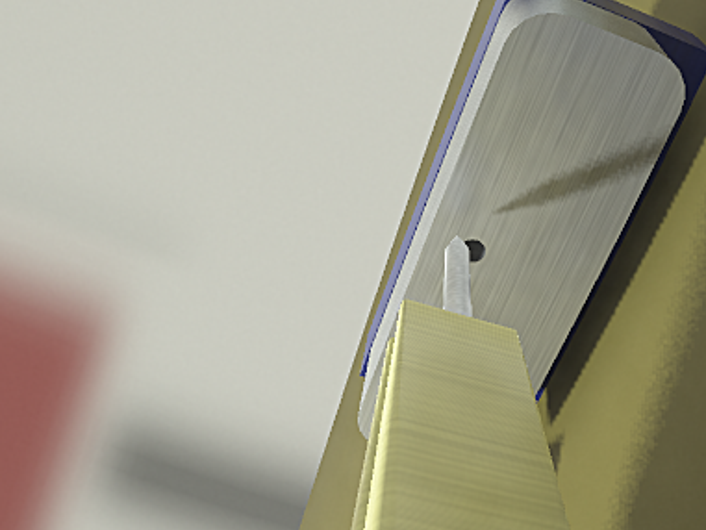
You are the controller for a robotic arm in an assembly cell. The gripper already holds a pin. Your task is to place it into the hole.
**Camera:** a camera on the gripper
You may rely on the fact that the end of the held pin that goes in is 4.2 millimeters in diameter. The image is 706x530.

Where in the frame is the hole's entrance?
(472, 251)
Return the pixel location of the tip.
(457, 237)
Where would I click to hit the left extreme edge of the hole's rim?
(459, 250)
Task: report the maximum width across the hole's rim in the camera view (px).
26
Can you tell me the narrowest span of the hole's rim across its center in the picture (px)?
23
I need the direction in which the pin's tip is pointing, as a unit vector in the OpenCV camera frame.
[-0.02, -0.41, 0.91]
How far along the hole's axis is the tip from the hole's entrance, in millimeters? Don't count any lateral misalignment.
4.6 mm
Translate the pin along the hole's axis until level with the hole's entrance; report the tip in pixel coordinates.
(457, 225)
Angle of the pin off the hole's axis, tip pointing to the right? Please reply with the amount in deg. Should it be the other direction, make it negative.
-1
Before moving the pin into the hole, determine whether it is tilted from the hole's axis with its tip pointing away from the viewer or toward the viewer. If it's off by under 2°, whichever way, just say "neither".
away
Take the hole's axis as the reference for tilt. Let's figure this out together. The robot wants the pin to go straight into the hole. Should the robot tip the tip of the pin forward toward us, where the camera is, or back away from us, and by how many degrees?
Forward toward us, 3 degrees.
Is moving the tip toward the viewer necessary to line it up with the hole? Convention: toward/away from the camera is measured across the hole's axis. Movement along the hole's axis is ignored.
no
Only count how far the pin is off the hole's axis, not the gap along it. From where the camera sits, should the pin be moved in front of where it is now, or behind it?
behind
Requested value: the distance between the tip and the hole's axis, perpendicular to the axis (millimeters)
5.9
